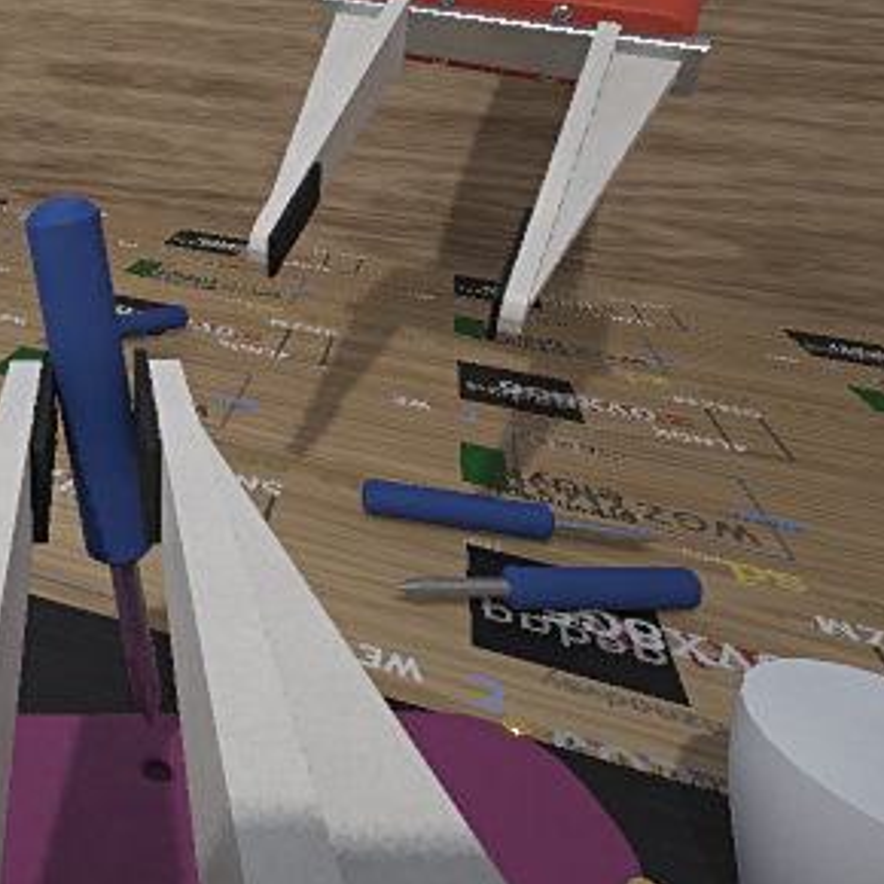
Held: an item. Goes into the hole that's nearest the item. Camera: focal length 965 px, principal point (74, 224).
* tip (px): (153, 728)
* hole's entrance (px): (157, 767)
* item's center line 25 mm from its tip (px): (130, 600)
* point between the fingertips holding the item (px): (95, 388)
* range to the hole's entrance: 19.2 cm
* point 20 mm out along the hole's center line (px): (170, 666)
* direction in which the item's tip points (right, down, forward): [0.17, 0.96, 0.23]
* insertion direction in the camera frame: [-0.09, 0.97, 0.22]
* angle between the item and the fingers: 89 degrees
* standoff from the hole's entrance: 9.2 mm
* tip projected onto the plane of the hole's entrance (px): (147, 774)
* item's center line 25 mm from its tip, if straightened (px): (169, 597)
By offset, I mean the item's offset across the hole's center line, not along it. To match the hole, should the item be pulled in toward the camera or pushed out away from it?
Pushed out
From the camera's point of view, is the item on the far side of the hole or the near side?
The near side
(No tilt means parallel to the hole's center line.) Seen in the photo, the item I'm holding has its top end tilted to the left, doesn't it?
Yes
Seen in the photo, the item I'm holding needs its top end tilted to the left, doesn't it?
No
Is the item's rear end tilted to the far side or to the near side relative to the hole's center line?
near side
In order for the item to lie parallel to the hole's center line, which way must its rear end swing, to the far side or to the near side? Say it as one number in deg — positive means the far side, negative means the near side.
3
